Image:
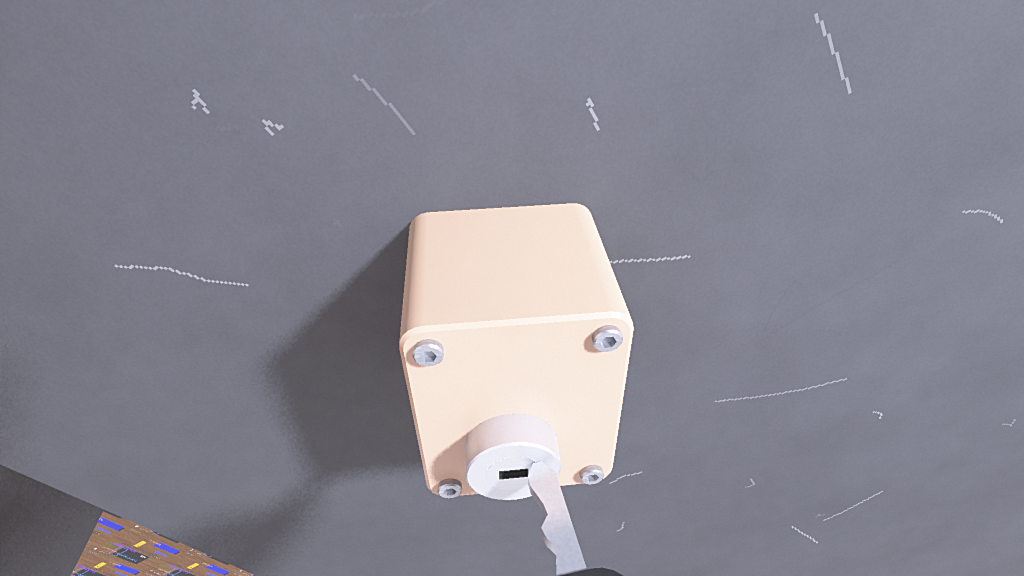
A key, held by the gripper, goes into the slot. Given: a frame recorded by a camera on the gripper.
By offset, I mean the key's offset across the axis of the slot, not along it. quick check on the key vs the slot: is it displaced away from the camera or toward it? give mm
toward the camera, 2.0 mm
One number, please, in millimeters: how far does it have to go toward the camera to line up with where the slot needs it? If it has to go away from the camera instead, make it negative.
-2.0 mm
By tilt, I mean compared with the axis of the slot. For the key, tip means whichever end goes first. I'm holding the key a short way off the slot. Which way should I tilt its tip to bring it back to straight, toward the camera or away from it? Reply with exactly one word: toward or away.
toward
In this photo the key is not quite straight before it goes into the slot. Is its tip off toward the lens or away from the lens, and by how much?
Away from the lens, 2°
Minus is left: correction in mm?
-5.2 mm
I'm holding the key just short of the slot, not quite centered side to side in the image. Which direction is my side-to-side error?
Rightward.
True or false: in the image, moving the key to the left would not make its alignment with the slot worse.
True
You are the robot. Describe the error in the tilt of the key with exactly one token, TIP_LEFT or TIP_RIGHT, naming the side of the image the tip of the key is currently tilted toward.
TIP_LEFT
